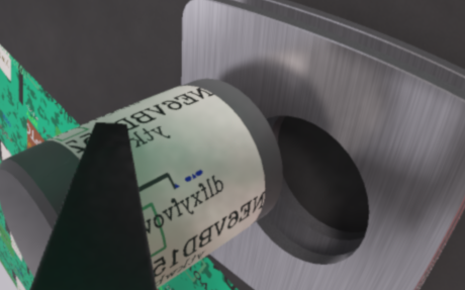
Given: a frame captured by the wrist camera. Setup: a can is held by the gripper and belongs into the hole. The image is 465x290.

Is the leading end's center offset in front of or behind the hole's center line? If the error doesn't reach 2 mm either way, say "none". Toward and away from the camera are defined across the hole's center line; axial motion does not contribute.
Behind
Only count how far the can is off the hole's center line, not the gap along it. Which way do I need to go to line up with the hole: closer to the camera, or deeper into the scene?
Closer to the camera.
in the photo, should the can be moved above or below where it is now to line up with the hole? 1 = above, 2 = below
2
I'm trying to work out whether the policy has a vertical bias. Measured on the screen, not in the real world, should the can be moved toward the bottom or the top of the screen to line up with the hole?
Bottom
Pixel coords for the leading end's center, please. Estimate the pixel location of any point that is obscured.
[226, 149]
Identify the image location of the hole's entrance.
[297, 193]
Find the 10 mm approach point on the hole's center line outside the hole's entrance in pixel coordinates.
[279, 207]
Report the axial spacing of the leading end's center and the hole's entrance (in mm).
7.7 mm
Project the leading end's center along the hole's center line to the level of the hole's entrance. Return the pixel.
[241, 141]
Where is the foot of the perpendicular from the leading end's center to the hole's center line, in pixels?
[283, 204]
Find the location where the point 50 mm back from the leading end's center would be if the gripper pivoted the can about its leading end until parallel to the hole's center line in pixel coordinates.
[98, 217]
